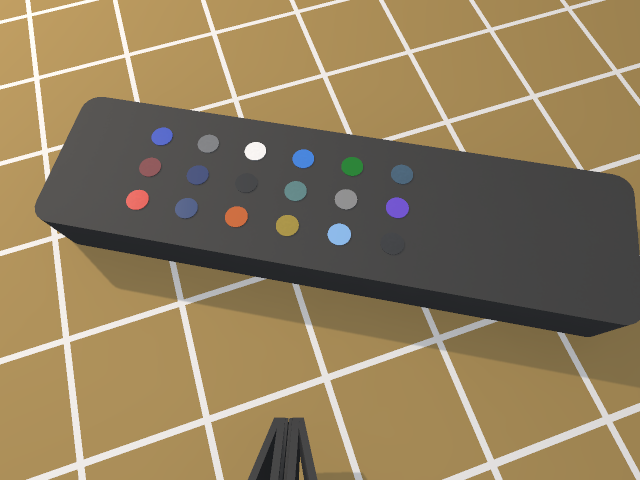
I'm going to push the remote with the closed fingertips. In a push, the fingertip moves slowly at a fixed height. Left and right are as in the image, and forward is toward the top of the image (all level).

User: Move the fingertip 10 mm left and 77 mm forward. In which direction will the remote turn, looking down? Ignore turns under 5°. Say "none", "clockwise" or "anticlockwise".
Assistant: clockwise

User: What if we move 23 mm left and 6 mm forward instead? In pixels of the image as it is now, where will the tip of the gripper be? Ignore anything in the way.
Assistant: [206, 405]
